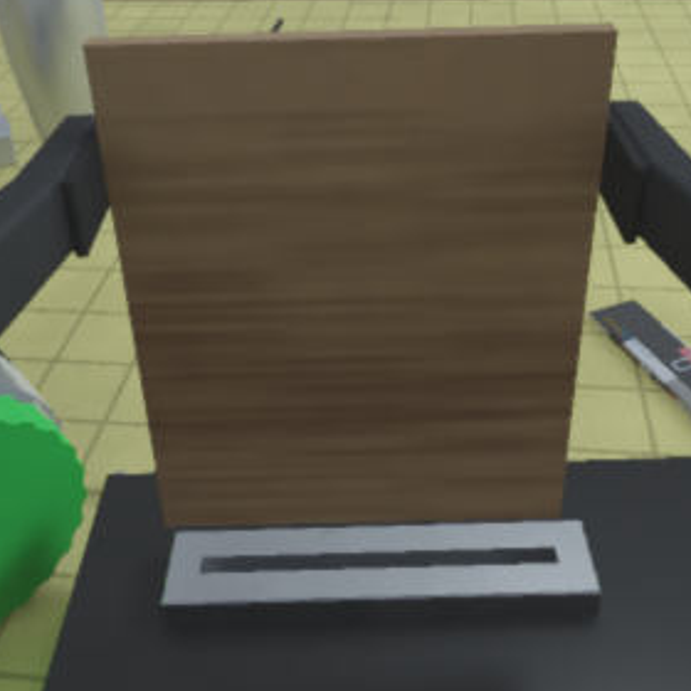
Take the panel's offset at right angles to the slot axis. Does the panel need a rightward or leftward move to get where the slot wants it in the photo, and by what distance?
Rightward, 3 mm

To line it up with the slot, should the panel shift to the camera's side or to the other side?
the other side

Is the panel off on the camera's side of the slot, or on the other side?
the camera's side
